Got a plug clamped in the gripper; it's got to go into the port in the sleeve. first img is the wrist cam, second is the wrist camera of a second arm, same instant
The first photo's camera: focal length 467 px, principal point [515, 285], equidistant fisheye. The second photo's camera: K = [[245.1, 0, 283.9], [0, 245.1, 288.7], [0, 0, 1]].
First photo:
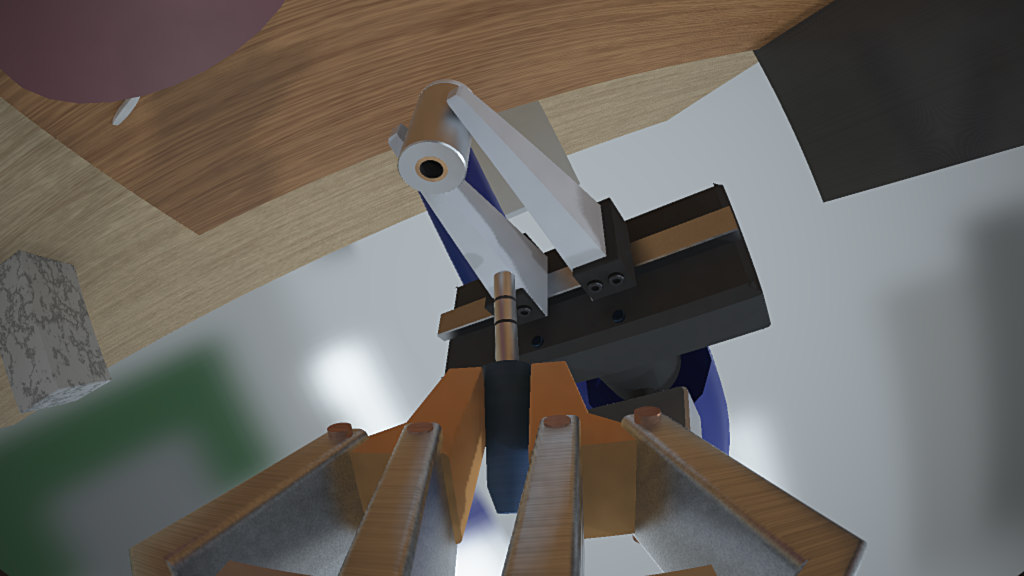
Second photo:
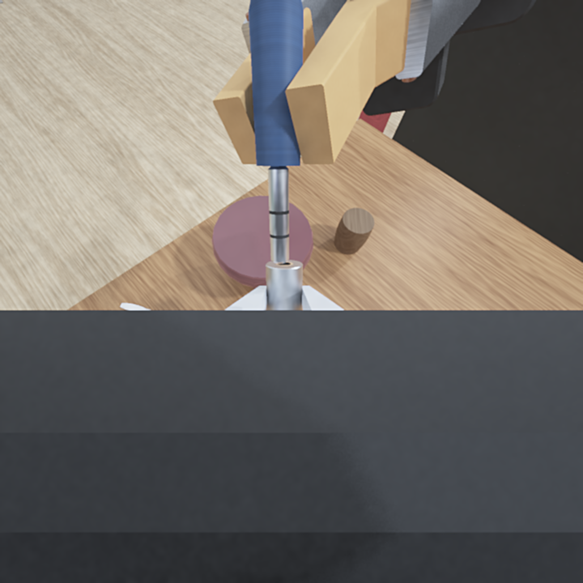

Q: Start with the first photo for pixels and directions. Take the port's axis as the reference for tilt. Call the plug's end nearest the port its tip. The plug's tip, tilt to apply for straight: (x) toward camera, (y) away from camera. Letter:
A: y

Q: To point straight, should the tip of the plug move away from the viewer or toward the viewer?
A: away

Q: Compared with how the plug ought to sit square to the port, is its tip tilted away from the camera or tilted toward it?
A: Toward it

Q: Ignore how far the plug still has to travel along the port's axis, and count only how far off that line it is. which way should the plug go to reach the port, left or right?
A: left

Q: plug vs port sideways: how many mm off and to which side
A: 24 mm, right

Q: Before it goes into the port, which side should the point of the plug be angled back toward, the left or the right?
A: It should be angled back toward the right.

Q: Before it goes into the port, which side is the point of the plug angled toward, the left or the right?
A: It's angled toward the left.

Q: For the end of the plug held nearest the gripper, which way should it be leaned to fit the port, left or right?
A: left

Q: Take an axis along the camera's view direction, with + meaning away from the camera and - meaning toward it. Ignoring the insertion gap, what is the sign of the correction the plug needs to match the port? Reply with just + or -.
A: -

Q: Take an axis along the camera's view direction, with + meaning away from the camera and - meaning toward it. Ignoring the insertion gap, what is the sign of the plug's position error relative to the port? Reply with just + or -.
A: +

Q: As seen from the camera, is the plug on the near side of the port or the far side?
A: far
